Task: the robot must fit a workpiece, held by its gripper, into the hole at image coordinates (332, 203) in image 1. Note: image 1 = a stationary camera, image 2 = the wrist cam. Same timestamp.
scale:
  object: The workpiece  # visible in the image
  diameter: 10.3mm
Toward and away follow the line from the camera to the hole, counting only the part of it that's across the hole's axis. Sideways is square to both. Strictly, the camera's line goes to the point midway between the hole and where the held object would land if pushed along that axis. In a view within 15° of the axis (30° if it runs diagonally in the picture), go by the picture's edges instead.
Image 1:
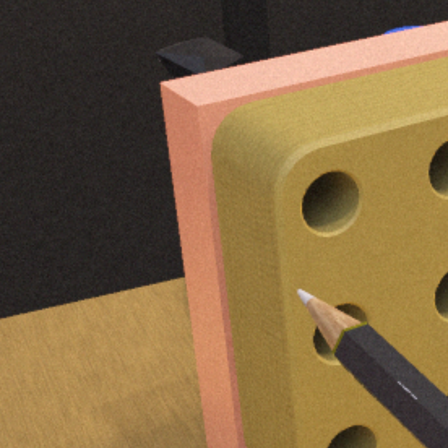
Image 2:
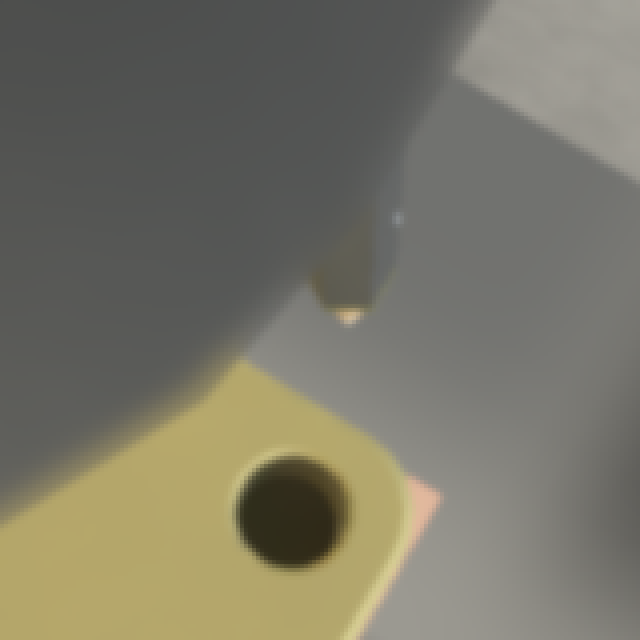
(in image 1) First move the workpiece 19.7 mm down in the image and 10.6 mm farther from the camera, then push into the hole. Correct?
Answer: No. That move goes the wrong way. Tilt the workpiece's rear end 4° up in the image and 2° closer to the camera, pivoting on its leading end. Move the workpiece 19.7 mm up in the image and 10.6 mm farther from the camera. Then guide it straight in.
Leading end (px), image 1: (299, 291)
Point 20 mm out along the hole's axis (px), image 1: (377, 232)
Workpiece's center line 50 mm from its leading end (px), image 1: (425, 412)
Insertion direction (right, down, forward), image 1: [-0.58, -0.32, 0.75]
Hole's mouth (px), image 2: (291, 511)
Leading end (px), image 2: (348, 317)
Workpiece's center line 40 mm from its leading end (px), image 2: (348, 234)
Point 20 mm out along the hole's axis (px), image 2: (296, 500)
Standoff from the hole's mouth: 24.1 mm
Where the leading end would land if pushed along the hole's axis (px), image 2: (338, 346)
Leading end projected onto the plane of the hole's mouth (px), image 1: (248, 251)
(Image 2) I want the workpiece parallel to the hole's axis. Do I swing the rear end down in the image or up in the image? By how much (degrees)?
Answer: Down, 3°
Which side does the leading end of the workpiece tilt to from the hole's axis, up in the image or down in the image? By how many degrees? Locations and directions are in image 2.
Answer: Down, 3°
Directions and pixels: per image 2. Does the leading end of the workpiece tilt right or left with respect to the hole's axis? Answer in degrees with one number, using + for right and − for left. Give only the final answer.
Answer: +3
